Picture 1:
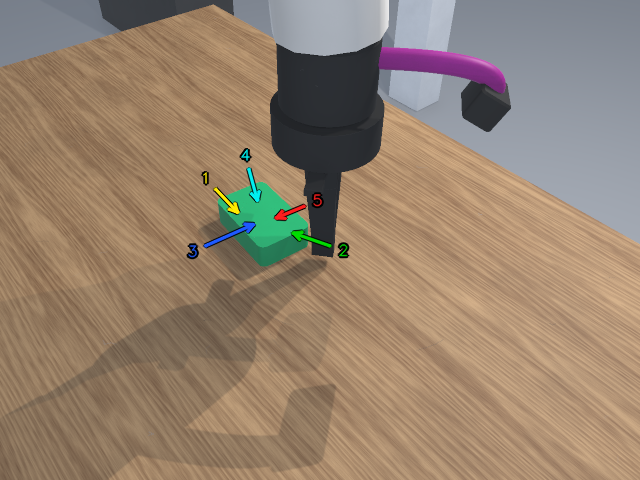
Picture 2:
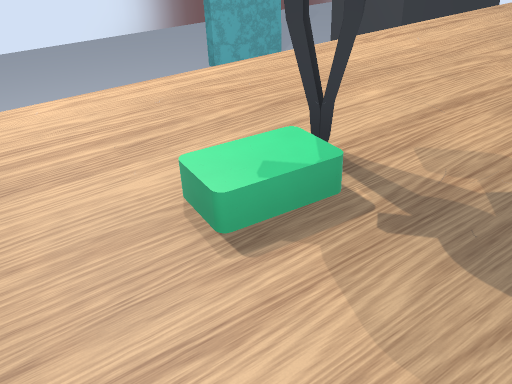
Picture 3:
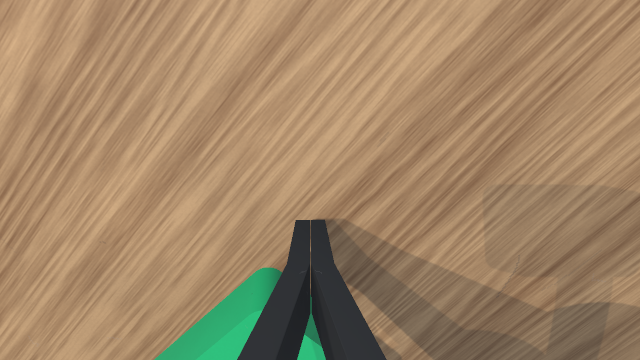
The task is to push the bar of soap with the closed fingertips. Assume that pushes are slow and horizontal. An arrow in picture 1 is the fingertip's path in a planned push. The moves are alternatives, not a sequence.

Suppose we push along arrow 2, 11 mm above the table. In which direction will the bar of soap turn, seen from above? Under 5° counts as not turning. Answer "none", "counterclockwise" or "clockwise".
none

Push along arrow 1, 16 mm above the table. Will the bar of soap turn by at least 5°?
Yes.
